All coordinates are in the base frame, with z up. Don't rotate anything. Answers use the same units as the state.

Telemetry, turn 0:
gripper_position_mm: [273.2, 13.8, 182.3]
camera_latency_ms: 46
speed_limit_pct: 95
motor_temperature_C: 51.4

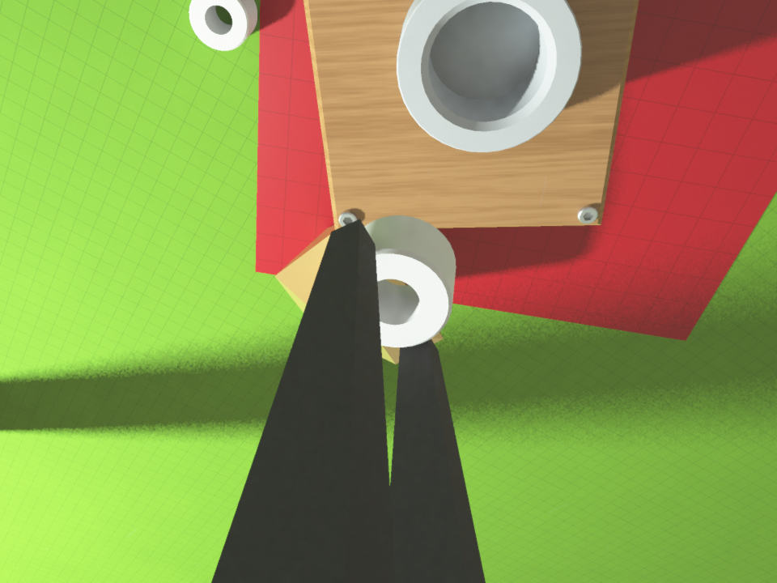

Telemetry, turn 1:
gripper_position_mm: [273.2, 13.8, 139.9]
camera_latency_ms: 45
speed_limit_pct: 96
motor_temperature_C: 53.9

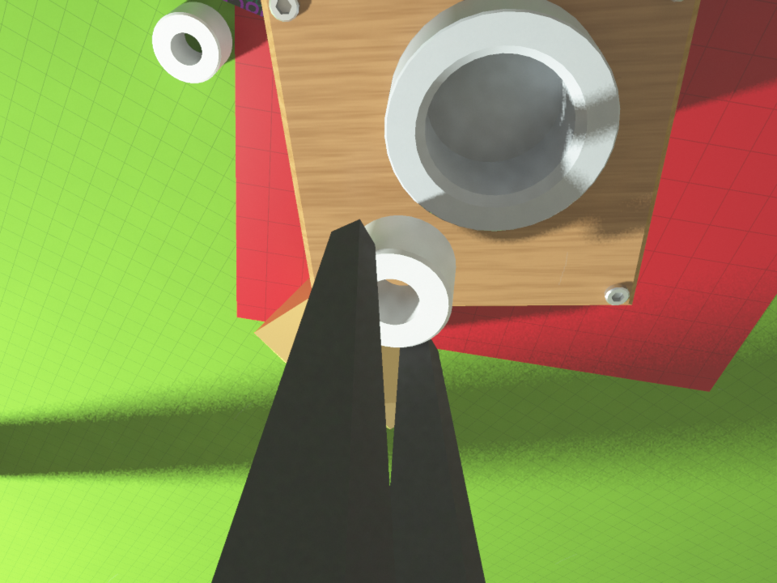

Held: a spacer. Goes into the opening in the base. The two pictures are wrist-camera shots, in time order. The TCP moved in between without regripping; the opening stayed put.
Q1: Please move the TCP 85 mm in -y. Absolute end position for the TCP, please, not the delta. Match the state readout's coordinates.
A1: [273.2, -71.2, 139.9]
